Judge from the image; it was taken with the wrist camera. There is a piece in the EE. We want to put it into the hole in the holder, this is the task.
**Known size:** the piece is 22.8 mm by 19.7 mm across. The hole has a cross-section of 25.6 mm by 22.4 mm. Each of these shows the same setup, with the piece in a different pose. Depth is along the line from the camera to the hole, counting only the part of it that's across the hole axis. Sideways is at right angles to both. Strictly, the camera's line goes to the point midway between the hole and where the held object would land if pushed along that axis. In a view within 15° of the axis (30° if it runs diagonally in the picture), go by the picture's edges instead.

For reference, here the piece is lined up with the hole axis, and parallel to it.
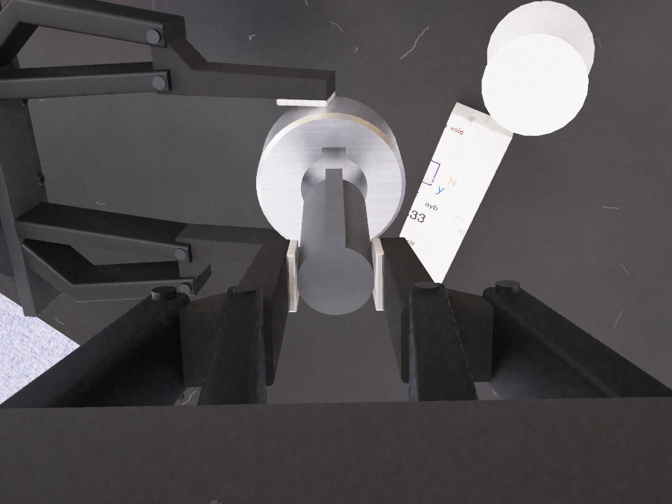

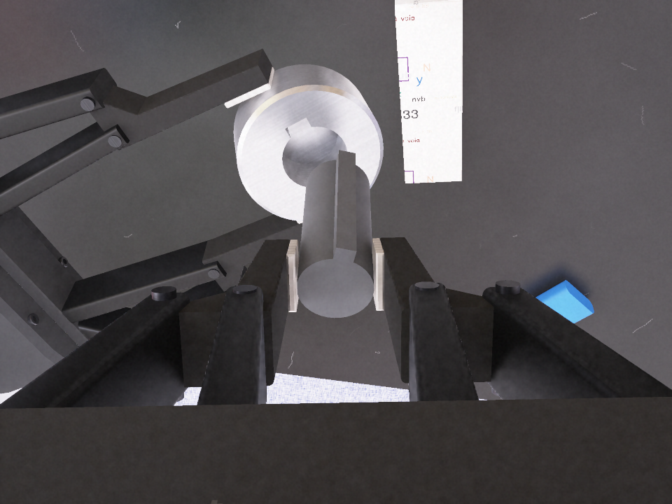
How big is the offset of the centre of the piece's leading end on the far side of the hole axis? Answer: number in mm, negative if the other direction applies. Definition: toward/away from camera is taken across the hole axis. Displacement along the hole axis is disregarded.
0

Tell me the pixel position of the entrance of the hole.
(315, 158)

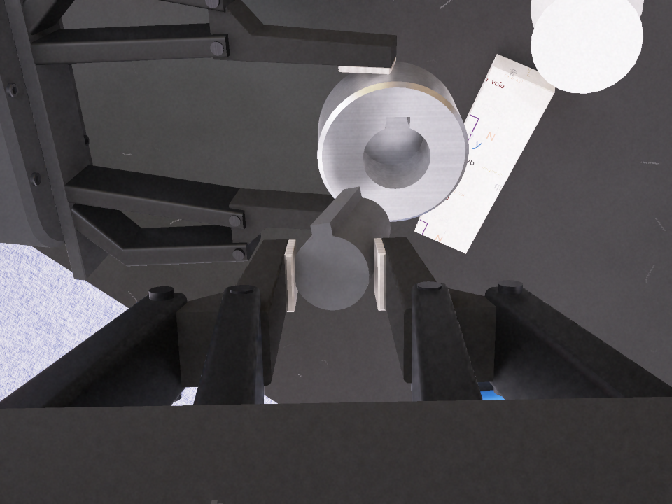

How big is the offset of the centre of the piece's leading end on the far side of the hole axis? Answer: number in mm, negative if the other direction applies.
+13

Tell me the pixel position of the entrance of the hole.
(396, 158)

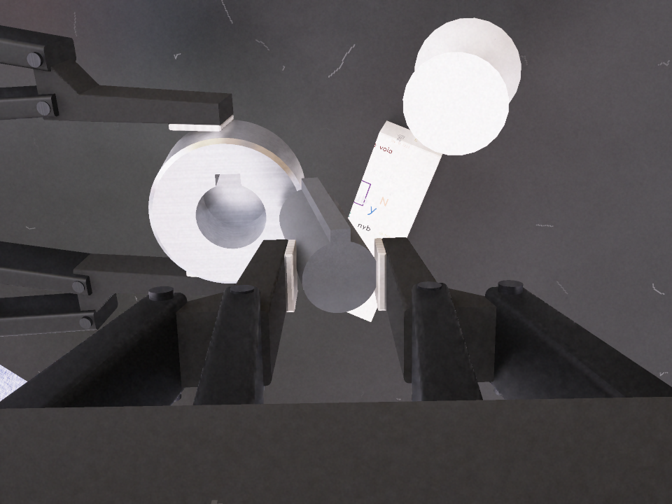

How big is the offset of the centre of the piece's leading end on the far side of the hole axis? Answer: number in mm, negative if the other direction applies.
-4

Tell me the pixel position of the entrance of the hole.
(231, 216)

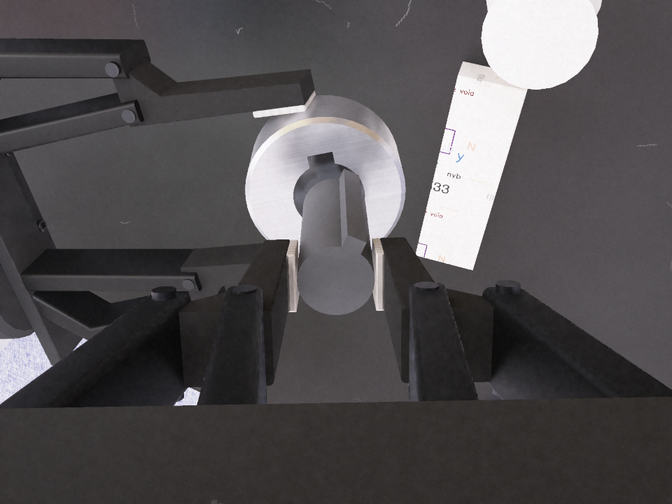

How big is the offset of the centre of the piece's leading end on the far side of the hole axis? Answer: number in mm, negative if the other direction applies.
+4

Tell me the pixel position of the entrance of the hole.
(329, 196)

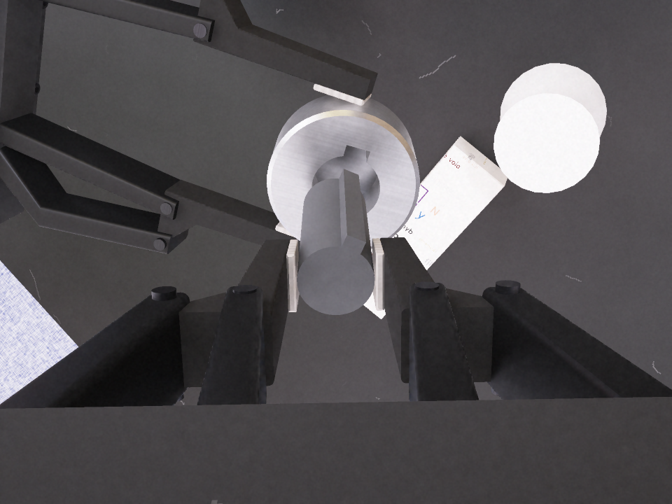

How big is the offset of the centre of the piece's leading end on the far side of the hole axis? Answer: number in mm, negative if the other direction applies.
+2

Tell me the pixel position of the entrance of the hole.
(345, 188)

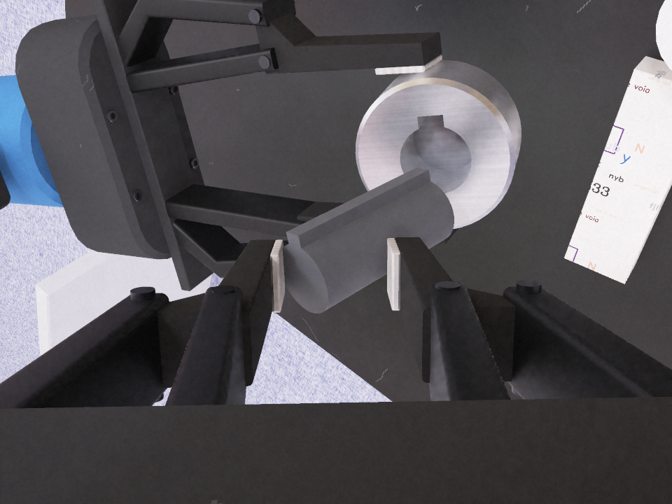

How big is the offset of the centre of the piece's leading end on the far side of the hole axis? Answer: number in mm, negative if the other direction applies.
+7

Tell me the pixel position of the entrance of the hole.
(435, 160)
